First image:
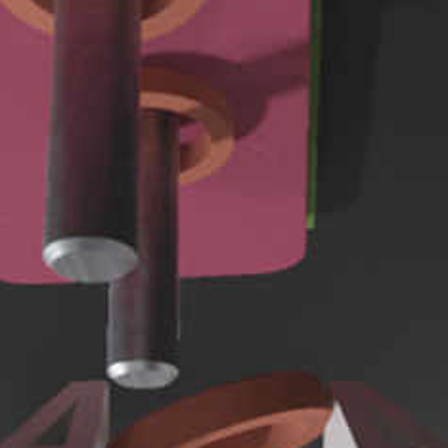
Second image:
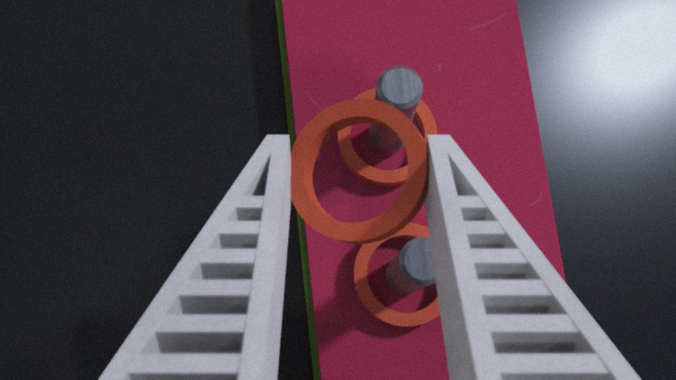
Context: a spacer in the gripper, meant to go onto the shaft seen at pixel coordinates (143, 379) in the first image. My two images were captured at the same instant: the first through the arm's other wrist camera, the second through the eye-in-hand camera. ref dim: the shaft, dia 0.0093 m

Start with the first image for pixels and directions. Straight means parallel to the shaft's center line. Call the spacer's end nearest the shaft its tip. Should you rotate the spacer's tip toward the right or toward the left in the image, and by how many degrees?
Toward the right, 18.8°
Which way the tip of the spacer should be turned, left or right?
It should be turned to the right.
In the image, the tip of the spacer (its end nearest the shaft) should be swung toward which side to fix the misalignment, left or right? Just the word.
right
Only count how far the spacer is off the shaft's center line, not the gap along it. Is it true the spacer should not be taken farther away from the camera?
No
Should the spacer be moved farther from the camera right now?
Yes
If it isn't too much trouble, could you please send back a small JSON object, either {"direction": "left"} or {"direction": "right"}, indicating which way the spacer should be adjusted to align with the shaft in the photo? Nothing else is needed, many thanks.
{"direction": "left"}
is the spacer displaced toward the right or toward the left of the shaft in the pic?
toward the right
